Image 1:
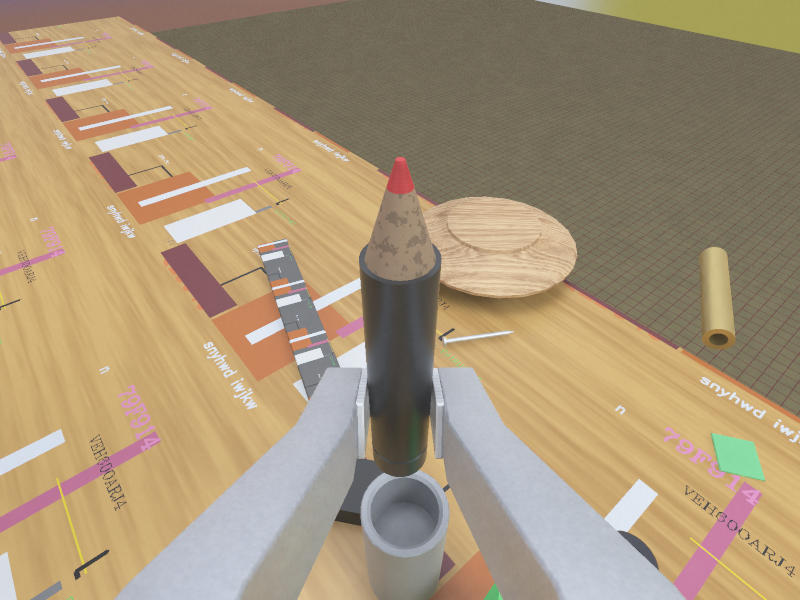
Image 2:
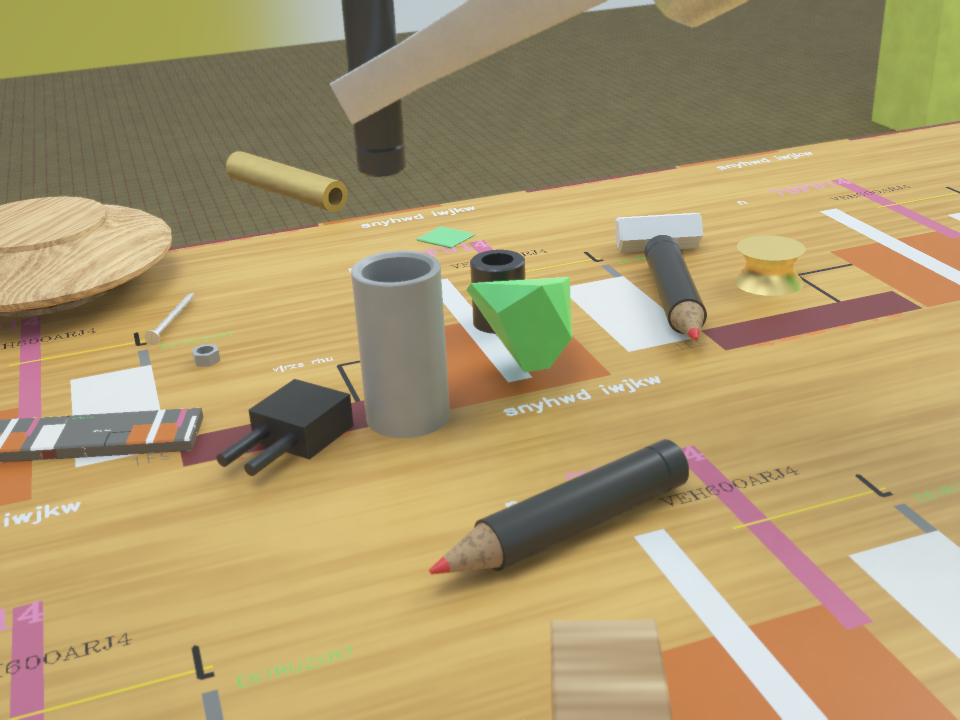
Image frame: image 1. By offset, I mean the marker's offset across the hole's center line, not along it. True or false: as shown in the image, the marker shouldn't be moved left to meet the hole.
True
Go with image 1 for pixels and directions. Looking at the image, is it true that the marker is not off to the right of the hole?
Yes
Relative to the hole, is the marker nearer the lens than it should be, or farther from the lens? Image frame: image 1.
Farther
